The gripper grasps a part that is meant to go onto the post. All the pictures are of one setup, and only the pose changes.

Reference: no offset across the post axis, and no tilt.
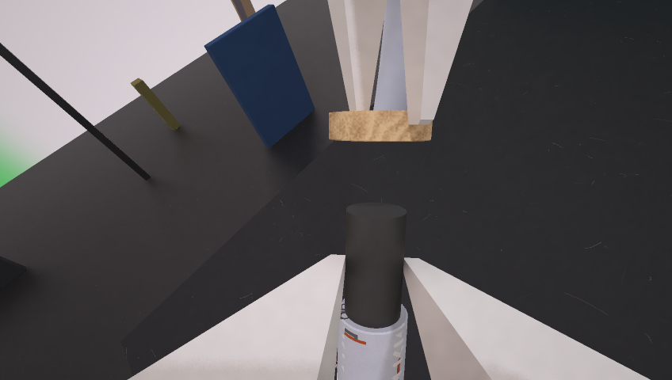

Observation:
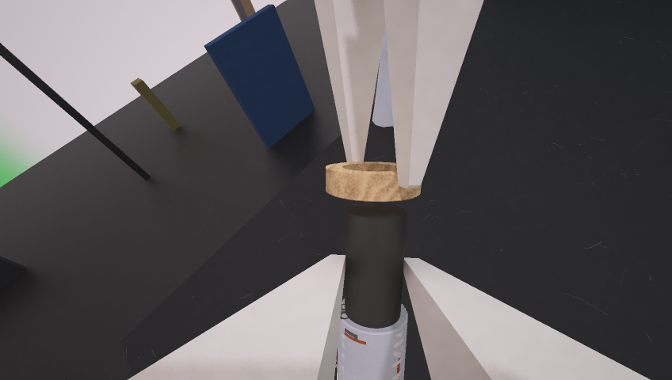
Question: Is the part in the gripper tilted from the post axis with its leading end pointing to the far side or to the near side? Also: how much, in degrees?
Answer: 0°

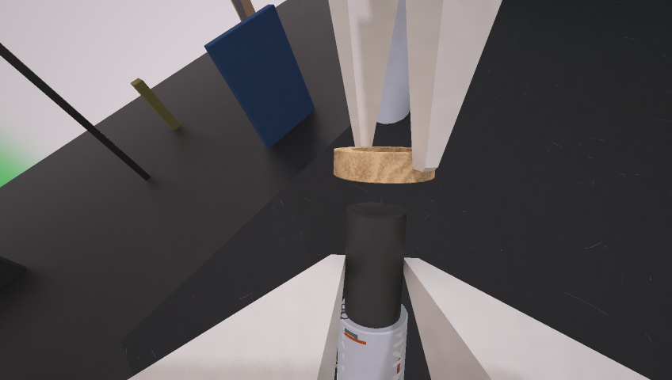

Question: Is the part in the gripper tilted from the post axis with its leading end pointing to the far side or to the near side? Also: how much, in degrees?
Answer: 0°

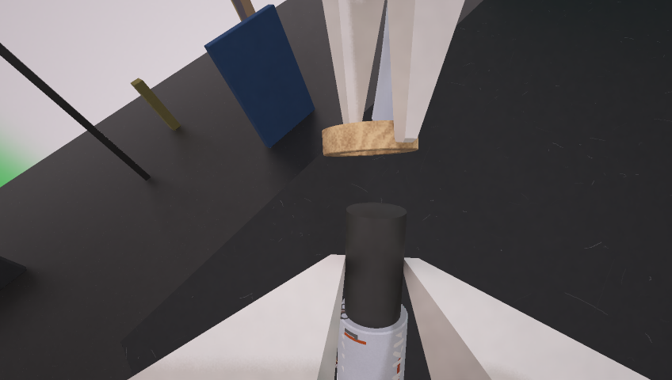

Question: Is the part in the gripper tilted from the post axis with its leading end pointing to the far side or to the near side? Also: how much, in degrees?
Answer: Near side, 8°

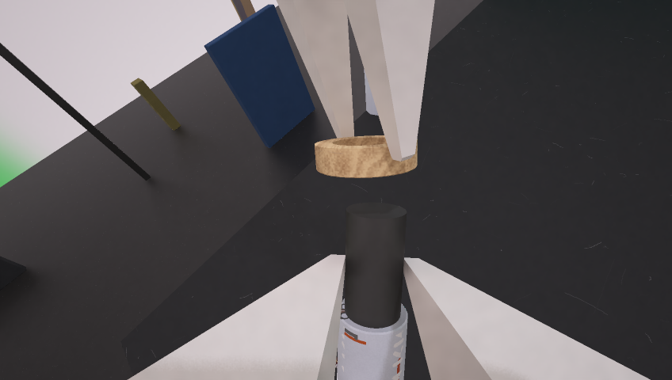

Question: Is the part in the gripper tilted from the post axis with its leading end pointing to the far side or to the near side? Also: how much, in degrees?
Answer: Far side, 4°
